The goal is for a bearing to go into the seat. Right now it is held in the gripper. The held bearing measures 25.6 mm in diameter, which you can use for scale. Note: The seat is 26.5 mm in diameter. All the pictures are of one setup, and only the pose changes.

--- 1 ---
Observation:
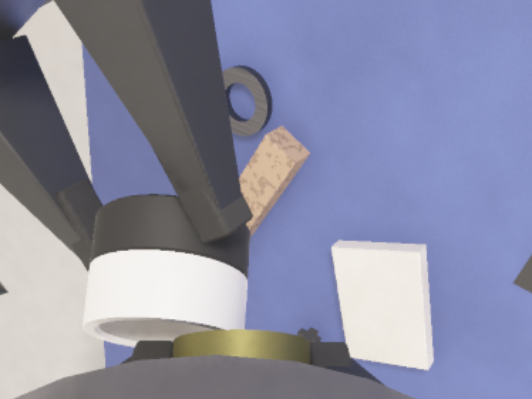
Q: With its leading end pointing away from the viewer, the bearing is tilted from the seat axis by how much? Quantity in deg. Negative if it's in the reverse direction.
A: 0
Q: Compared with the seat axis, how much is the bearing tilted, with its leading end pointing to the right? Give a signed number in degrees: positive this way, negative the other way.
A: -3
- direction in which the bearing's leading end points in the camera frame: [0.00, -0.98, 0.19]

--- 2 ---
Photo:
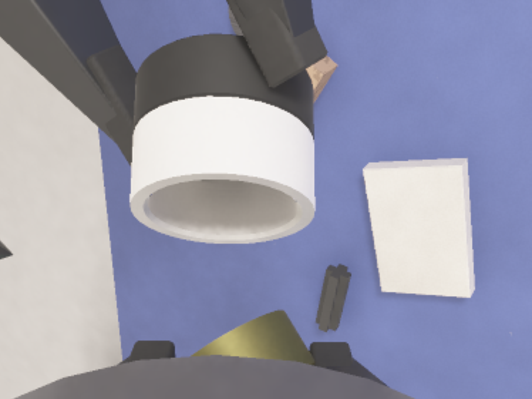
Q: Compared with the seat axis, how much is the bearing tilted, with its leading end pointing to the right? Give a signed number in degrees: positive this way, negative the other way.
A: -31
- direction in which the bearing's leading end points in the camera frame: [-0.51, -0.85, 0.11]

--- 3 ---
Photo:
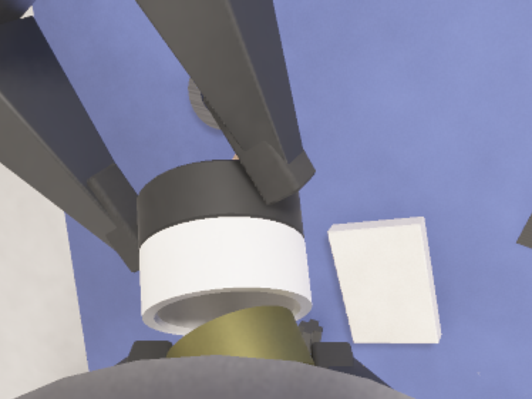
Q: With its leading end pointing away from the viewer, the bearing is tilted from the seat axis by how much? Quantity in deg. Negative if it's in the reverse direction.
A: +7
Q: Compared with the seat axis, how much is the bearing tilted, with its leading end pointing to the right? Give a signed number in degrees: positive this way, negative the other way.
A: -16
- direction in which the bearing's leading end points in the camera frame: [-0.36, -0.88, 0.32]

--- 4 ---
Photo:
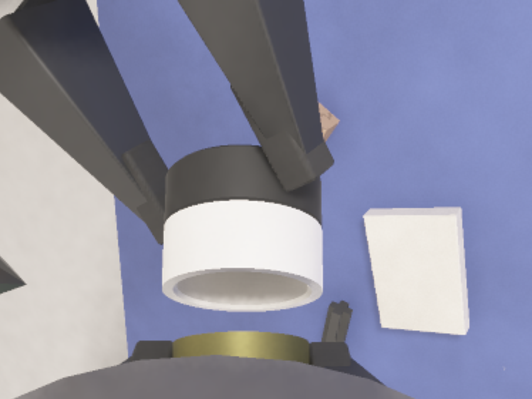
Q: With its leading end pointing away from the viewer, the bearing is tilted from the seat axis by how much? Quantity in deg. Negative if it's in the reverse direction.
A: -1
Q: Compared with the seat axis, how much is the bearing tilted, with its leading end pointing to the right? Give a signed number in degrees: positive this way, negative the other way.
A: -1
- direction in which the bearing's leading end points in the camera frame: [-0.02, -0.99, 0.17]

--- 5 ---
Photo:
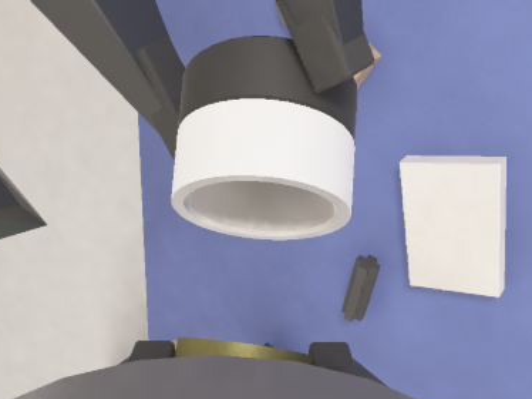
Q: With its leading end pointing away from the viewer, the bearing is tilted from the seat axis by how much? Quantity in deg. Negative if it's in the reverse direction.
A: -4
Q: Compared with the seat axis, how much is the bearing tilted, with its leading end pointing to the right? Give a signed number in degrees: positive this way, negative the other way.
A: +4
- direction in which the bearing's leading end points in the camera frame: [0.13, -0.99, 0.07]

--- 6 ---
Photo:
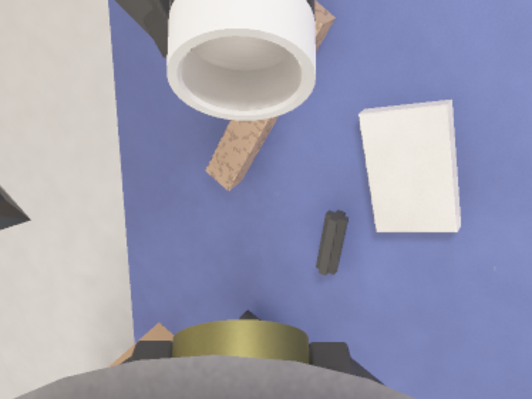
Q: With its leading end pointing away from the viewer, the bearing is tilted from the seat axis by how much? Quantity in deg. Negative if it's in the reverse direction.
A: +6
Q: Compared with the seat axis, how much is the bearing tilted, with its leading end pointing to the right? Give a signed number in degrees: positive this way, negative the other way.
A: -1
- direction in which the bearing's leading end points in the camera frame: [-0.03, -0.96, 0.28]
